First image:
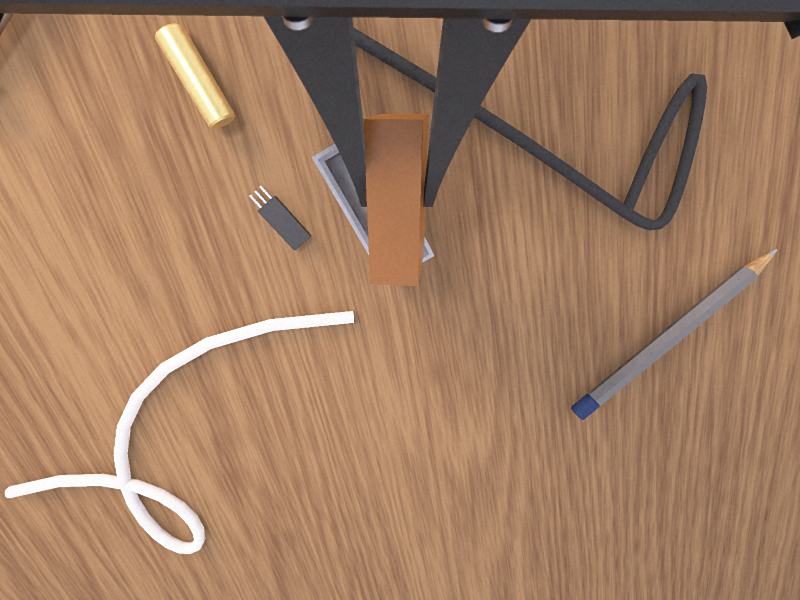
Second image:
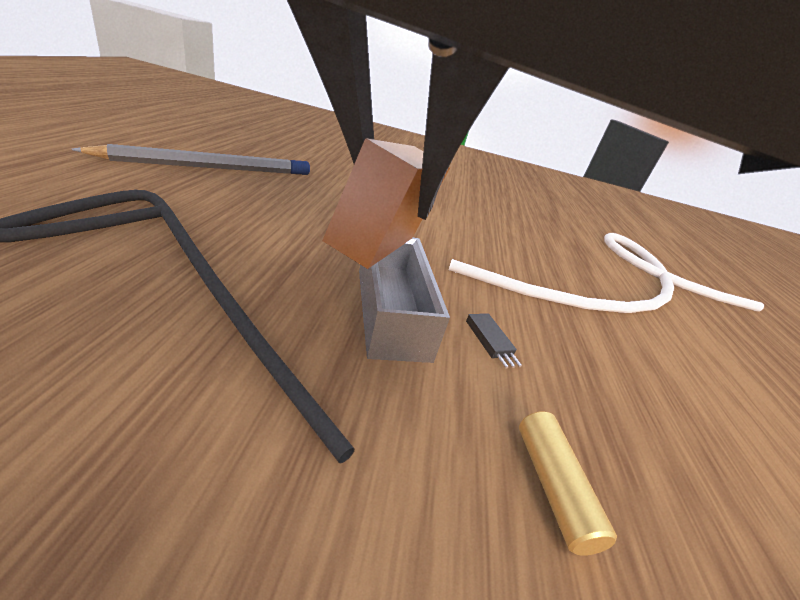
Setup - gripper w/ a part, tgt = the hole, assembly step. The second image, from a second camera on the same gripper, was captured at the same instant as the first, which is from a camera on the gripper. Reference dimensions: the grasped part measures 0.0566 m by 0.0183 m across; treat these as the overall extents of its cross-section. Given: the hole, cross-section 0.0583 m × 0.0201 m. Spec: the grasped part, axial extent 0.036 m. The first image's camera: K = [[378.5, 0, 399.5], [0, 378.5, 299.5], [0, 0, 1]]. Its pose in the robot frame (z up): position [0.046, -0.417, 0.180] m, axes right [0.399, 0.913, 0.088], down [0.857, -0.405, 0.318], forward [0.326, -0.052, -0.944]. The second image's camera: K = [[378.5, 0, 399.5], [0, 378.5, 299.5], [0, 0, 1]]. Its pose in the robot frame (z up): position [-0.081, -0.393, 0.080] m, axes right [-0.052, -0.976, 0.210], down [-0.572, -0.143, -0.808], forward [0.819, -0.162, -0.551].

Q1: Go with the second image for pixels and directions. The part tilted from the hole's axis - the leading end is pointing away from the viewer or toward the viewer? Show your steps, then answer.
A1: If it were straight, the part would be seen about 65° from end-on
It's seen about 71° from end-on
Its back end leans 71 - 65 = 6° away from the viewer, so its leading end points toward the viewer
Answer: Toward
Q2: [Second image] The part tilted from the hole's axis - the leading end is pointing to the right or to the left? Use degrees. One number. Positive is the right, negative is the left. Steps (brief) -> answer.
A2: Leading end at [374, 239]
30 mm back along its center line: [408, 170]
If it were straight, that would be at [388, 165]
The difference has a component of 20.1 px to the right
At about 2.75 px/mm, that's 20.1 / 2.75 = 7.3 mm
Its back end leans asin(7.3 / 30) = 14° that way, so its leading end points to the left
Answer: -14
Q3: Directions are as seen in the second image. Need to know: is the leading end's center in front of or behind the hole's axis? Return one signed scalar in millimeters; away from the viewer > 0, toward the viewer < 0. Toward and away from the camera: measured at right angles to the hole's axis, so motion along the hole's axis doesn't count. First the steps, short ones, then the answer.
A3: Leading end at [374, 239], hole at [402, 268]
Gap along the axis ≈ 13.3 mm
Pushed straight in, it lands at [368, 267]
Its miss has a component of 7.1 px toward the viewer
Scale that way ≈ 1.14 px/mm
Offset = 7.1 / 1.14 = 6.2 mm
Answer: -6.2
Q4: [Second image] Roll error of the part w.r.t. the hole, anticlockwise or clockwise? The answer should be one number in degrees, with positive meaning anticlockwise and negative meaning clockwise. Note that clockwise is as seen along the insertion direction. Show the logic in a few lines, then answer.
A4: Across its leading end, its midline runs from [355, 228] to [393, 251]
Matched to the hole, that would run from [353, 231] to [394, 247]
So it's rolled about 29° clockwise
Answer: -29
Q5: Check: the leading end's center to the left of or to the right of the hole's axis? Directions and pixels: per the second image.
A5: Left
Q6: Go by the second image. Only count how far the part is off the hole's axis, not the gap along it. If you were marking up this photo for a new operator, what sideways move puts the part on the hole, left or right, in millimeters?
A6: Right, 14.0 mm
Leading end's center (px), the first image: [404, 188]
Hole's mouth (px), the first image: [376, 209]
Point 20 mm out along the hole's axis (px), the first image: [377, 213]
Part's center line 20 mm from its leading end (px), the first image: [399, 199]
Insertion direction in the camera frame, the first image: [-0.09, -0.32, 0.94]
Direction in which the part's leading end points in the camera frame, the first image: [0.12, -0.48, 0.87]
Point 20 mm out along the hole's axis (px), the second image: [412, 226]
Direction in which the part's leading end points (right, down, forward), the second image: [-0.45, 0.79, 0.43]
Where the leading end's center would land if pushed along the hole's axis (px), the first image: [401, 187]
